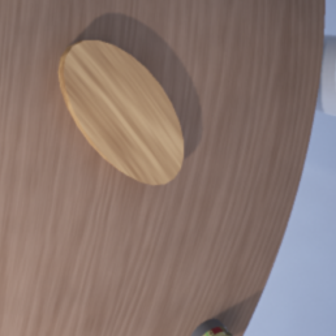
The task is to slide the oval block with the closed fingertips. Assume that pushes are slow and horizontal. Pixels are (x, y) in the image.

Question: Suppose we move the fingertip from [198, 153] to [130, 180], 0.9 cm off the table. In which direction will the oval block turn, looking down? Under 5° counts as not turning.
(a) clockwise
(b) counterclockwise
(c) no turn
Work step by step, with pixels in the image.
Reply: In the image, it goes mostly left.
The center of mass is at [125, 114].
The push's line passes below the center of mass.
Pushing left, below the center of mass, turns it clockwise.
Answer: a
